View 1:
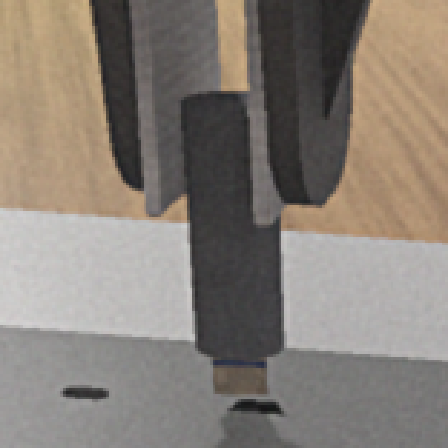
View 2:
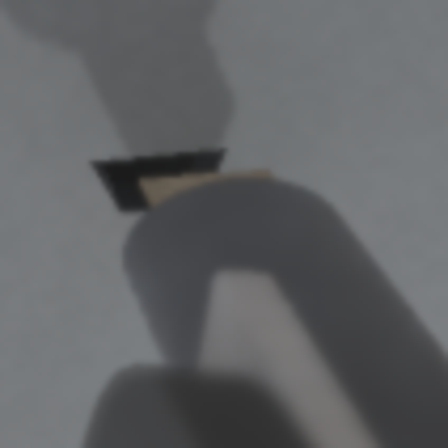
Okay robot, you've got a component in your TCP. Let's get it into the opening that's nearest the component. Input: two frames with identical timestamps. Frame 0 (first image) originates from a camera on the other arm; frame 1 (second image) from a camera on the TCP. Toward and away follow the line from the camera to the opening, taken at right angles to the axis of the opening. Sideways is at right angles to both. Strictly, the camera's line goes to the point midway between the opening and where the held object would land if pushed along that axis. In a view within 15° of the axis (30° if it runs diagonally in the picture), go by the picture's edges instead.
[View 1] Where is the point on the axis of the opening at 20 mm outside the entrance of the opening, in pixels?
x=264, y=215

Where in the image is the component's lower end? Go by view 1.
x=242, y=389

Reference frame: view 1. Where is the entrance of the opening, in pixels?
x=257, y=406

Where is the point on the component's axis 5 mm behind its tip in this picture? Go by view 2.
x=236, y=254

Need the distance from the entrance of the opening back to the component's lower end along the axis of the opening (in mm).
1.6 mm

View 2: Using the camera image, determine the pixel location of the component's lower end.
x=203, y=198

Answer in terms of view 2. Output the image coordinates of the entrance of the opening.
x=160, y=182

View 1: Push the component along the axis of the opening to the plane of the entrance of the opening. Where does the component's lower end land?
x=242, y=404

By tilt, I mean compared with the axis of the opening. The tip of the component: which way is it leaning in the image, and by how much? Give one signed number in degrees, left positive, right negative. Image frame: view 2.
4°

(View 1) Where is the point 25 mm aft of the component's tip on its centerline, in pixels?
x=230, y=143

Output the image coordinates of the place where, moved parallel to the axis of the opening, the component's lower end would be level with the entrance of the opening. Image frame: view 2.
x=196, y=182

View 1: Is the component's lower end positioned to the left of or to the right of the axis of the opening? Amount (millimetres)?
left, 1.5 mm

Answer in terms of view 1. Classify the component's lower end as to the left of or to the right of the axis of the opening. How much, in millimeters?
left, 1.5 mm

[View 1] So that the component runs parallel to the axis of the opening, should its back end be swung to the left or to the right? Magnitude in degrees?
right, 4°

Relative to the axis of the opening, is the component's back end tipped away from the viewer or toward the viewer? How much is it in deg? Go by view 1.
away, 1°
